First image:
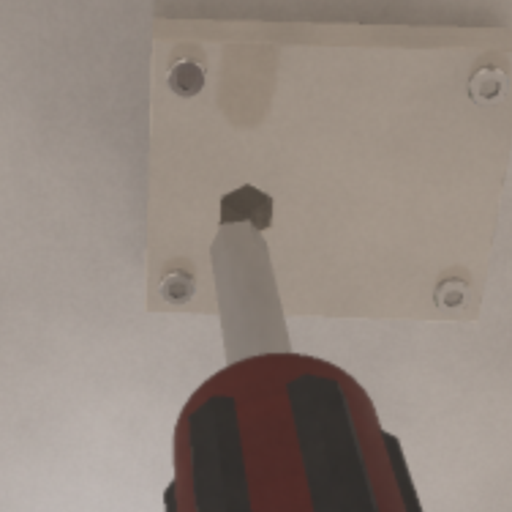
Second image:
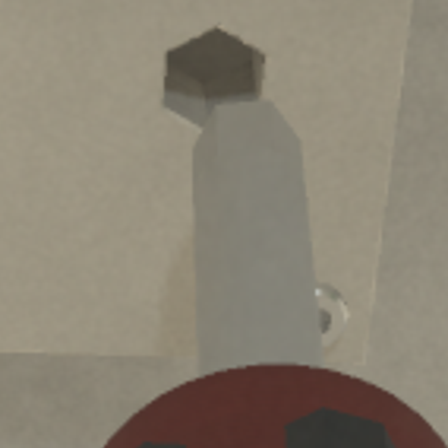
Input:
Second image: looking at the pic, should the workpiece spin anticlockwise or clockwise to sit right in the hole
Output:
anticlockwise

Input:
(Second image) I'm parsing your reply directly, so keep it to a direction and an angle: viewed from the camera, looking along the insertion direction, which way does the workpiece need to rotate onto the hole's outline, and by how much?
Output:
counterclockwise 21.0°

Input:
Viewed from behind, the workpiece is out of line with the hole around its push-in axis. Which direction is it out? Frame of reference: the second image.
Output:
Clockwise

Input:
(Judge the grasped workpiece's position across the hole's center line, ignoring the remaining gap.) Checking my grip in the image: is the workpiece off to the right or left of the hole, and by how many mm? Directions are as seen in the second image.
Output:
Right, 1.9 mm

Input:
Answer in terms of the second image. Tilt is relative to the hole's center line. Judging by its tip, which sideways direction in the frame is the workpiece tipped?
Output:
Right

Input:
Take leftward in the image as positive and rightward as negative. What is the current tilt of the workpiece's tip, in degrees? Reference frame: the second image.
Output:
-2.2°
